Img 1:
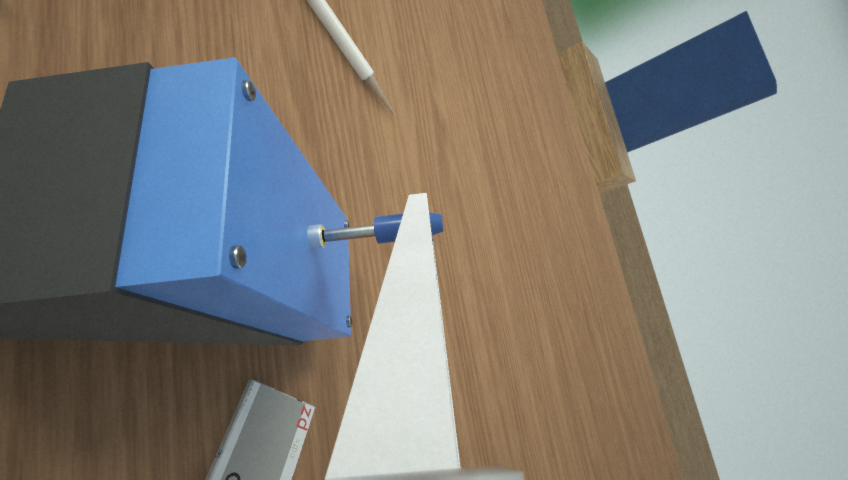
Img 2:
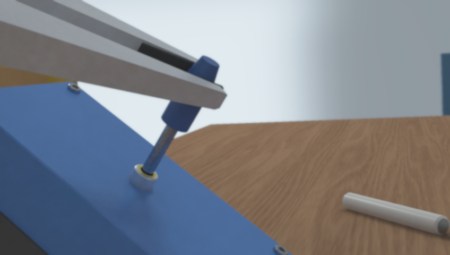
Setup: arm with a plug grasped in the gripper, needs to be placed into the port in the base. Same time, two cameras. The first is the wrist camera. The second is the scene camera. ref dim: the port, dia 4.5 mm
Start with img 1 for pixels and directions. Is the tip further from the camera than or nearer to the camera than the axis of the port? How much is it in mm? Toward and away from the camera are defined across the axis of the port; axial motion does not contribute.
0 mm
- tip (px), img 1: [324, 236]
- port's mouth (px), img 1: [323, 235]
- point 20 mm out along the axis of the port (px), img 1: [382, 229]
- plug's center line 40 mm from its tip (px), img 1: [442, 222]
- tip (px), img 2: [147, 171]
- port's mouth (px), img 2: [147, 171]
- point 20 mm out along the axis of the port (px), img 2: [177, 118]
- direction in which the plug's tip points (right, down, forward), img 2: [-0.49, 0.81, 0.32]
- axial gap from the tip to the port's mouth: 0 mm
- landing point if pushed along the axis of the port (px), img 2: [146, 171]
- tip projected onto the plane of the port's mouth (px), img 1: [323, 236]
